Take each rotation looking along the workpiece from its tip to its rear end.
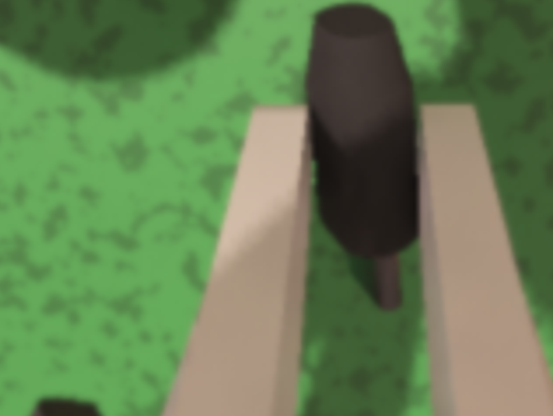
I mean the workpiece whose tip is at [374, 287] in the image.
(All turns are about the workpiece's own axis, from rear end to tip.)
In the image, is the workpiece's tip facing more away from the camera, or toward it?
away
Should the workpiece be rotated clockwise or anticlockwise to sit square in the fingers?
anticlockwise
